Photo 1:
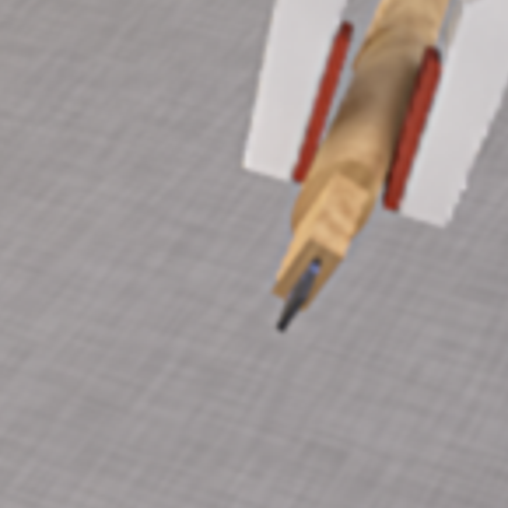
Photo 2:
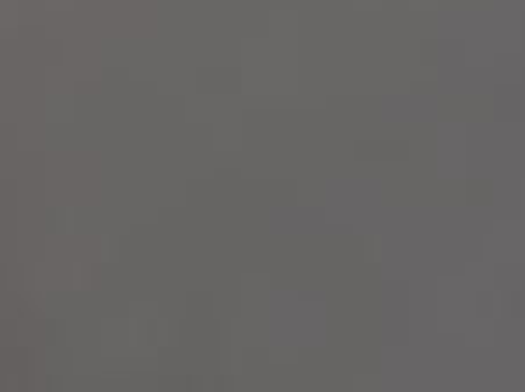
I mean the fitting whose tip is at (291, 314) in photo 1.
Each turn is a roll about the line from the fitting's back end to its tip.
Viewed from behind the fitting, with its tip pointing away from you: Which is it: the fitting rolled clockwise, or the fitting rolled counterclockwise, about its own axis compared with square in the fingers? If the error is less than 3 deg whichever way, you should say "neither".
Counterclockwise
